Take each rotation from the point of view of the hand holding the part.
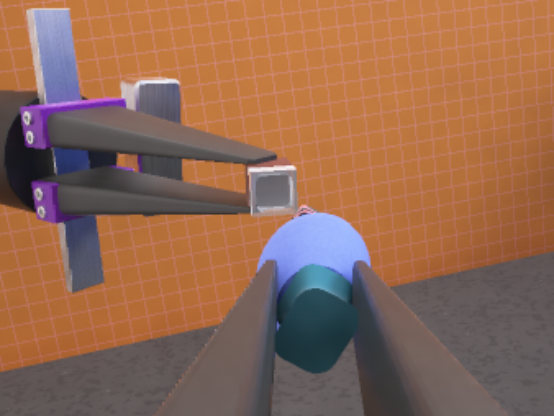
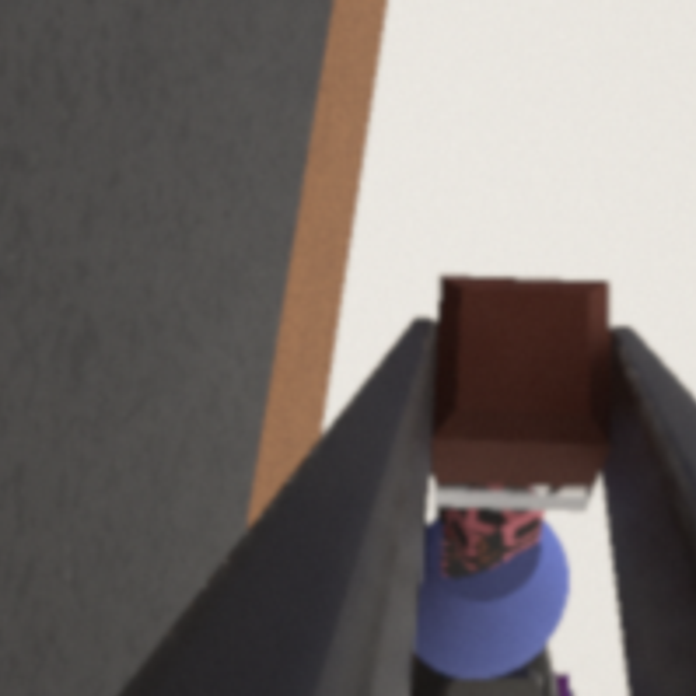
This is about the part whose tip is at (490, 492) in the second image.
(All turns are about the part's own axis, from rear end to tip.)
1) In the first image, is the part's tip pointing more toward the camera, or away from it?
away

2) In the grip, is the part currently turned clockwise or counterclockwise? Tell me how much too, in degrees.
clockwise, 28.7°

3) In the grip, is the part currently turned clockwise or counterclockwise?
clockwise
